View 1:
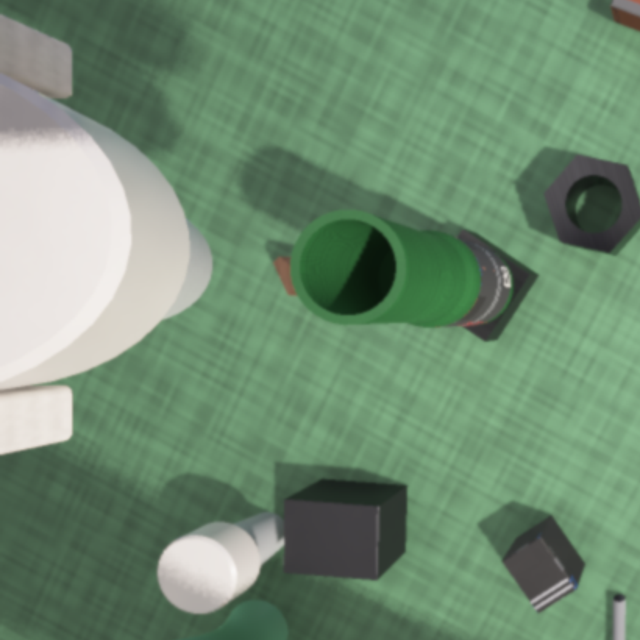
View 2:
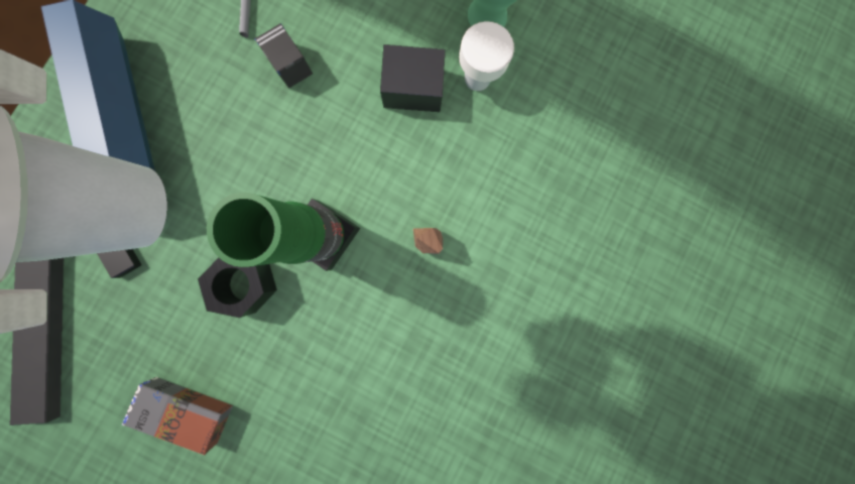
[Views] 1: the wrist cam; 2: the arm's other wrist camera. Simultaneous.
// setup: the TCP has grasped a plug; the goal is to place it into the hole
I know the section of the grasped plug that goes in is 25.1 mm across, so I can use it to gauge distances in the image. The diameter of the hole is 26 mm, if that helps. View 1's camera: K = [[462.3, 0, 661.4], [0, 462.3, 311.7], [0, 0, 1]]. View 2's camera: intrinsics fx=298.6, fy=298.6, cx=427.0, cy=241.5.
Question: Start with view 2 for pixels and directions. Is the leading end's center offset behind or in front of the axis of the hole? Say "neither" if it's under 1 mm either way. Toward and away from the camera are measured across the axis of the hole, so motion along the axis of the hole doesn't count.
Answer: in front
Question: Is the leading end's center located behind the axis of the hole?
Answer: no
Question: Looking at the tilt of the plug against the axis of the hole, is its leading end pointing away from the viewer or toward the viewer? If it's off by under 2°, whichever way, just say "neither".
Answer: toward
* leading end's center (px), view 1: x=132, y=262
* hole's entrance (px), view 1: x=348, y=267
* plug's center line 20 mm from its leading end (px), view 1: x=23, y=244
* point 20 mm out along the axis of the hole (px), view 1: x=288, y=258
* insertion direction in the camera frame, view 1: [-0.01, 0.00, 1.00]
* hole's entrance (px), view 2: x=243, y=229
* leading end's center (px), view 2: x=142, y=207
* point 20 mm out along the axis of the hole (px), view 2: x=207, y=227
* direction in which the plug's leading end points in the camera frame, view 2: [0.37, -0.01, 0.93]
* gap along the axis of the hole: 47 mm
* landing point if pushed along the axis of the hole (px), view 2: x=252, y=220
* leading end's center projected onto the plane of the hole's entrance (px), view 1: x=334, y=281
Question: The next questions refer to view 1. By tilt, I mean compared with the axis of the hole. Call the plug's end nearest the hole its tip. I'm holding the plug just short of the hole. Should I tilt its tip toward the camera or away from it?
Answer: Toward the camera.
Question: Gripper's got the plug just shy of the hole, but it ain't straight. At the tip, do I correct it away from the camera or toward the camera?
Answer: Toward
